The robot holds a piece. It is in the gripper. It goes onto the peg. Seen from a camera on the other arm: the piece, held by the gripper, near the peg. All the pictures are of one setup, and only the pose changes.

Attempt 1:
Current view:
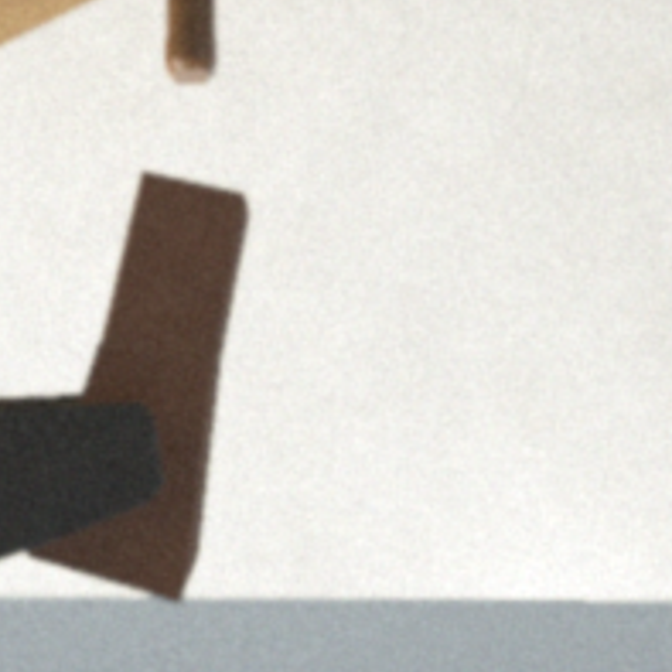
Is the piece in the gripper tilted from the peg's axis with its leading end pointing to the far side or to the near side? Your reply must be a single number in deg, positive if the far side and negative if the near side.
2

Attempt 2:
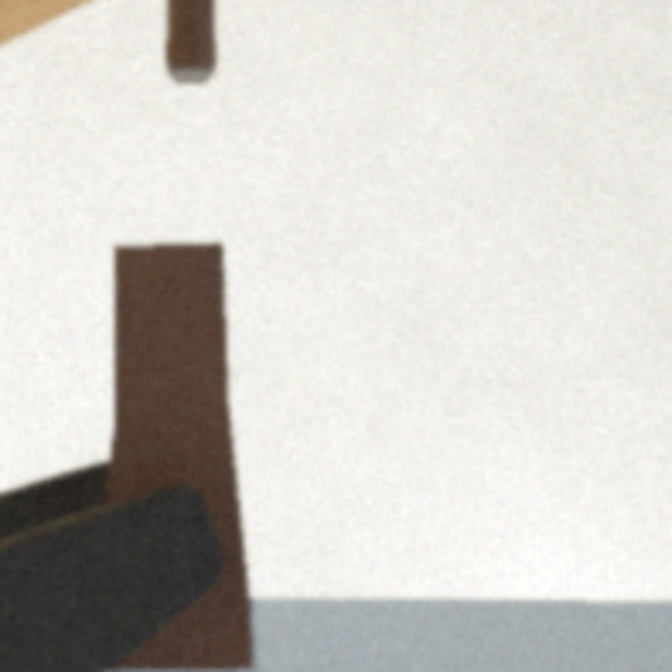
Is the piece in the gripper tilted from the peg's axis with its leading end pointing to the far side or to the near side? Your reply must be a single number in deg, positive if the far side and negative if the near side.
0

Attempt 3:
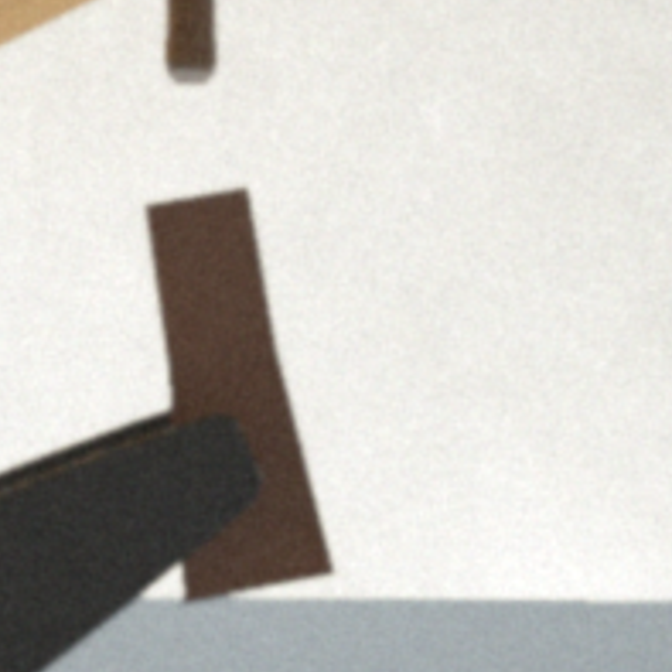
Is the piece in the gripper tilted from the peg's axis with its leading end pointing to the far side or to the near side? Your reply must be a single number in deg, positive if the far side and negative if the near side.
-2

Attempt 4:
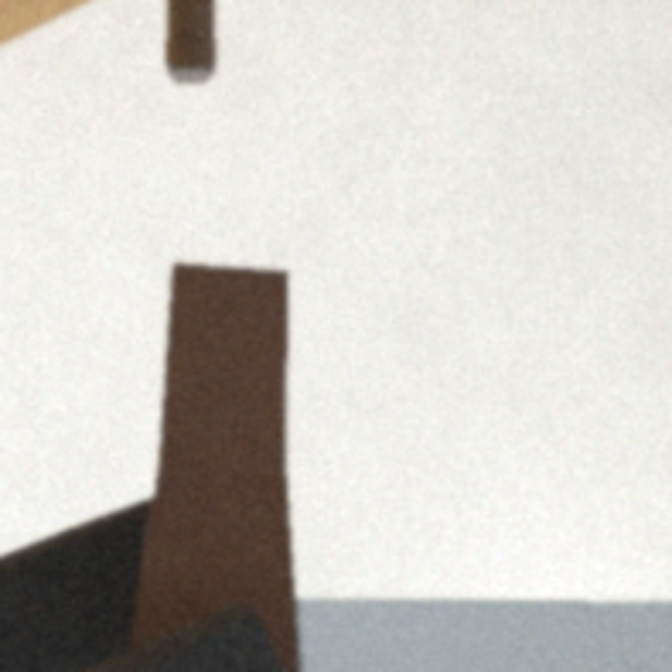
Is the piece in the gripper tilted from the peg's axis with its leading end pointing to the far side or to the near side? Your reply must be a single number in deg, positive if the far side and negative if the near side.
10

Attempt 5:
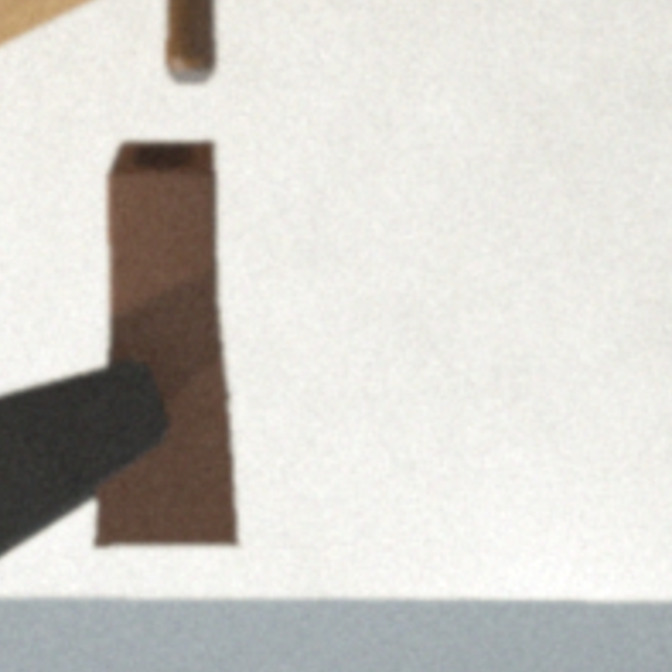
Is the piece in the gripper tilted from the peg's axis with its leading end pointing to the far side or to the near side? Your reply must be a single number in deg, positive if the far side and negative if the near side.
-18

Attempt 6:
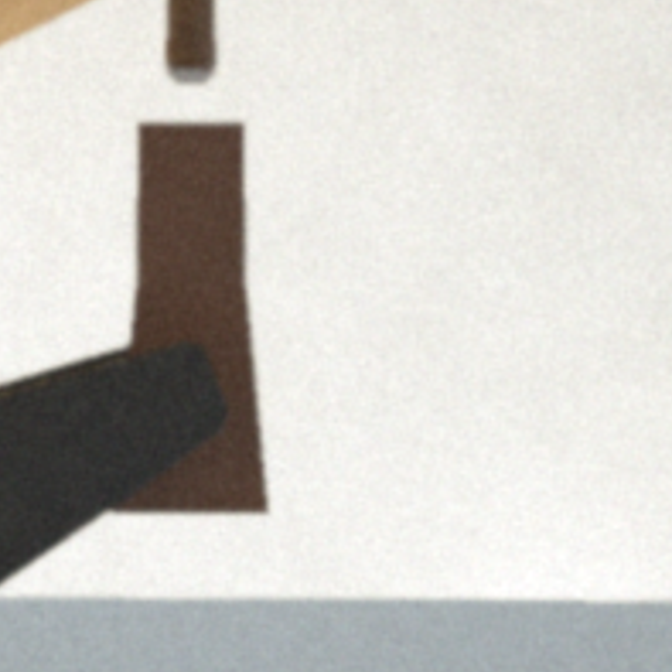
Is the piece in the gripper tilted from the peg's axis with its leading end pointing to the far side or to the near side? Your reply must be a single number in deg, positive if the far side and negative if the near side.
0

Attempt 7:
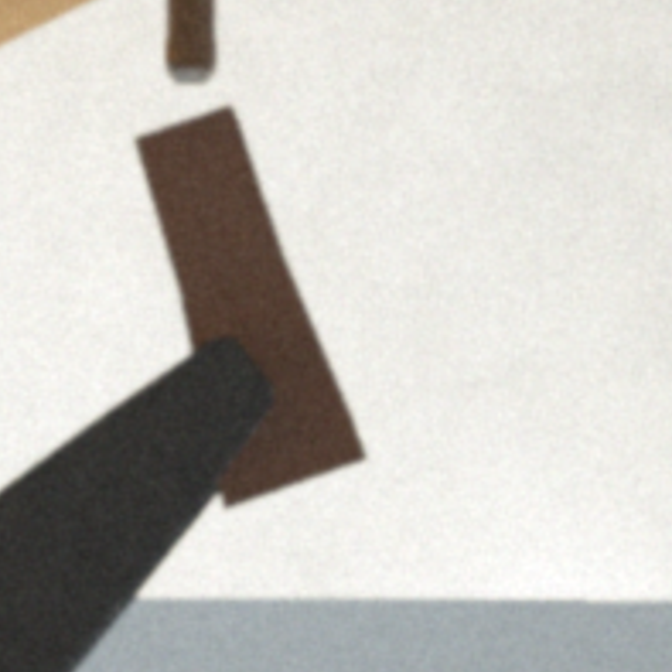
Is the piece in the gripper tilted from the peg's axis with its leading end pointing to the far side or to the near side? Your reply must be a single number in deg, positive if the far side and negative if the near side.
0

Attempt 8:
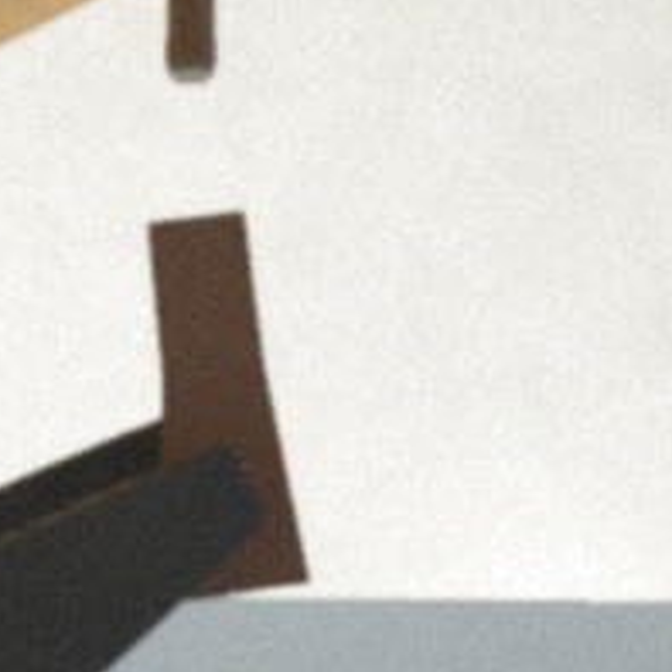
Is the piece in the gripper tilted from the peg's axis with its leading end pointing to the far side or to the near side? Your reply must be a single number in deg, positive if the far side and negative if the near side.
2
